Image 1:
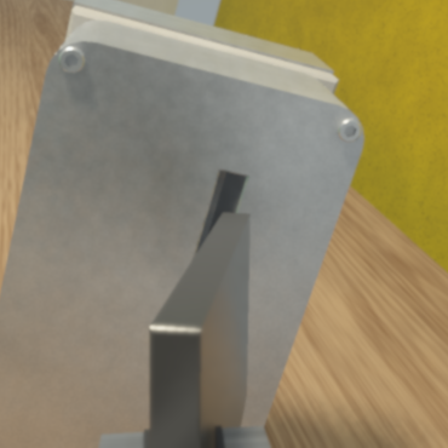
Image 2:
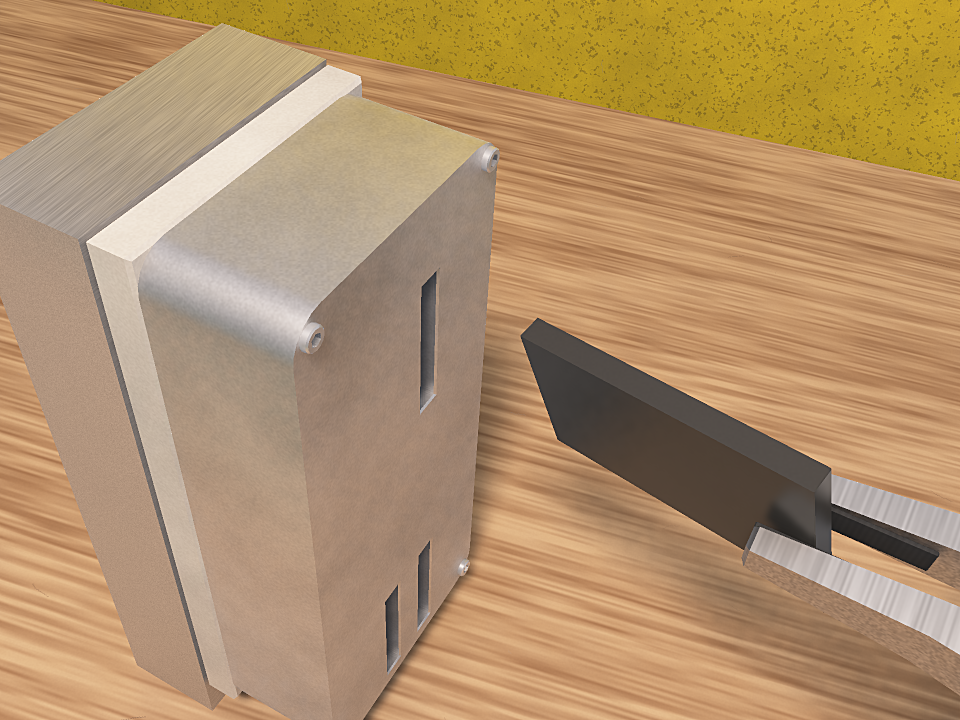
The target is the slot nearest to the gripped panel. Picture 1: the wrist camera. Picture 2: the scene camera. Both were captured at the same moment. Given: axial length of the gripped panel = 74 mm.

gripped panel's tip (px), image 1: [235, 304]
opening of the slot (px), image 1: [211, 247]
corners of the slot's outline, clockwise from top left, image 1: [220, 170], [247, 177], [203, 318], [178, 313]
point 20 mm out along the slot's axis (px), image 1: [218, 283]
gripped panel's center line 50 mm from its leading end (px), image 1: [202, 406]
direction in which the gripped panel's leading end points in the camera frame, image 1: [0.12, -0.10, 0.99]
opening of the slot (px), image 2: [429, 344]
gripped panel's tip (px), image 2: [547, 381]
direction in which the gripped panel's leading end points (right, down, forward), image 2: [-0.72, -0.40, 0.57]
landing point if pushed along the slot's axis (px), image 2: [434, 333]
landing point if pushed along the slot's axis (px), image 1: [222, 243]

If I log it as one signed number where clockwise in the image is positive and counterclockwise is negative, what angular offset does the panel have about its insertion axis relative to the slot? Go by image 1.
-15.1°

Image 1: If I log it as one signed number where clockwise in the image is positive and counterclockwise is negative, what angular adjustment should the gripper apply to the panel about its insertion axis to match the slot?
15.1°

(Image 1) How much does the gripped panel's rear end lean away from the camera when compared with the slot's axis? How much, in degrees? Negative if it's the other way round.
-14.6

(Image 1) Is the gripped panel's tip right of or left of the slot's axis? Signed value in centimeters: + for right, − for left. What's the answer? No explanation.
0.30

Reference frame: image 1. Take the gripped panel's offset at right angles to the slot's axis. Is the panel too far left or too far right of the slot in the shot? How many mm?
Right, 3.0 mm

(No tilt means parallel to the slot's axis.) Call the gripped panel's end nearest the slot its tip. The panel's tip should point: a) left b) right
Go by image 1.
a

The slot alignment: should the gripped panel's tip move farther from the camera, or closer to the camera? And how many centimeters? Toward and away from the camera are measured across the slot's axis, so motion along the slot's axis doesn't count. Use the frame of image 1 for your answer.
farther, 0.05 cm

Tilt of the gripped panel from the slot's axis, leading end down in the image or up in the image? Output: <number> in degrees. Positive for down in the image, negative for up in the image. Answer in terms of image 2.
-5.2

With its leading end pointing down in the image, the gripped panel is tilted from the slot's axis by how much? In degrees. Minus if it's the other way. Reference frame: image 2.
-5.2
